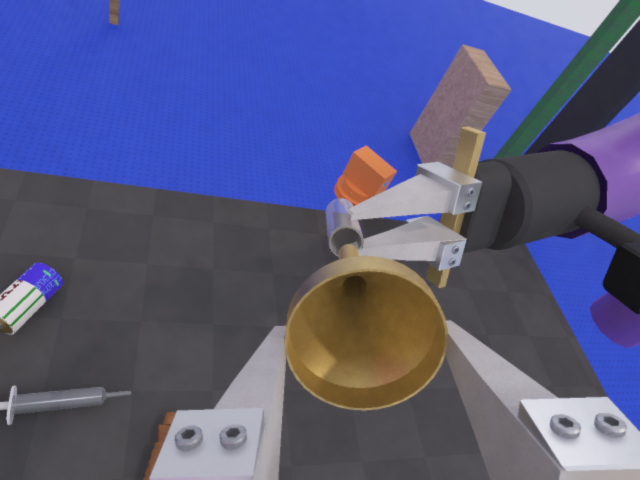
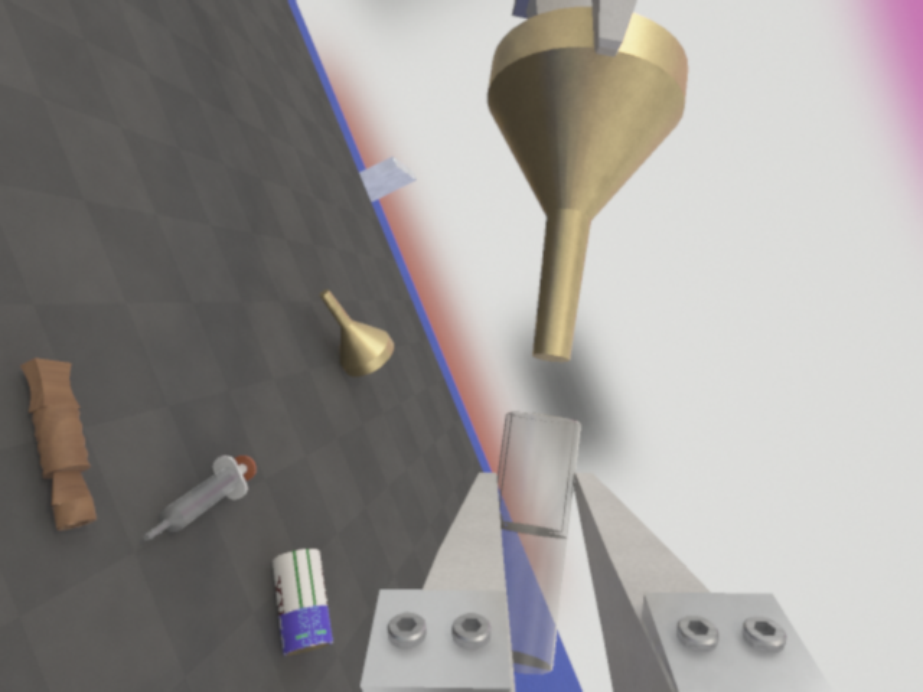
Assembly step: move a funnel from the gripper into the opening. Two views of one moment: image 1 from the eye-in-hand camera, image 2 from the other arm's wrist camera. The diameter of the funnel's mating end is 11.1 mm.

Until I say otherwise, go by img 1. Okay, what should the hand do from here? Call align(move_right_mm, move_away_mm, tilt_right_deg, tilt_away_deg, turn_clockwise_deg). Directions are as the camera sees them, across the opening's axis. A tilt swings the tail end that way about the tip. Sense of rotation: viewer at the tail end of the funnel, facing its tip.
align(0.0, 0.0, 0, 0, 0)
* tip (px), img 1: [348, 253]
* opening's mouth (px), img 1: [346, 242]
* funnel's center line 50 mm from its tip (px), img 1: [358, 304]
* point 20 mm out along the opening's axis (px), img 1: [349, 258]
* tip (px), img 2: [550, 358]
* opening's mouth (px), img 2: [543, 417]
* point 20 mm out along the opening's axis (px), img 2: [553, 334]
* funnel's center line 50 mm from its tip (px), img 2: [575, 163]
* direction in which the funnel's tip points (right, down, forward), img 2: [-0.15, 0.97, -0.18]
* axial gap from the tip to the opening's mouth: 14.2 mm
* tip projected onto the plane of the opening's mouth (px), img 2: [543, 417]
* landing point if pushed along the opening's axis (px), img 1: [346, 242]
